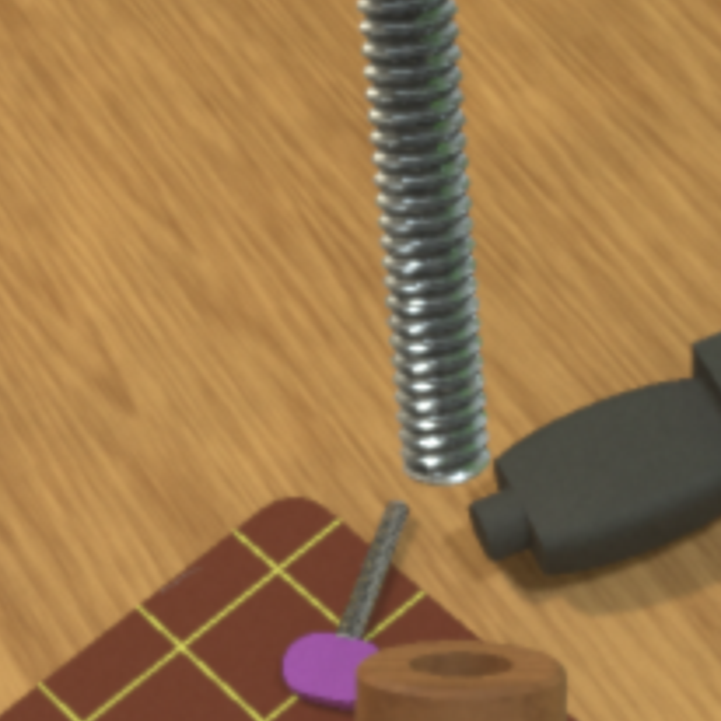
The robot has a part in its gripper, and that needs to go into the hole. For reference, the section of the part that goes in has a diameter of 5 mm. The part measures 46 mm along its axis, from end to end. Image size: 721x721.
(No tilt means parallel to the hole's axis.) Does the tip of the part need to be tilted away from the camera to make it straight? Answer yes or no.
no
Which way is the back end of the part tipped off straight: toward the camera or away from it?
The back end is tipped toward the camera.
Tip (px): (446, 467)
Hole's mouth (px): (461, 664)
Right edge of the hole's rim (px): (513, 664)
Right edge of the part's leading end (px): (490, 464)
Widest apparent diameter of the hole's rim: 105 px
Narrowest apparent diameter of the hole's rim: 26 px
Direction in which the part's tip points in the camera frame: [0.10, 0.83, 0.55]
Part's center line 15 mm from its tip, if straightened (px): (448, 185)
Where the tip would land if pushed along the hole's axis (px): (444, 659)
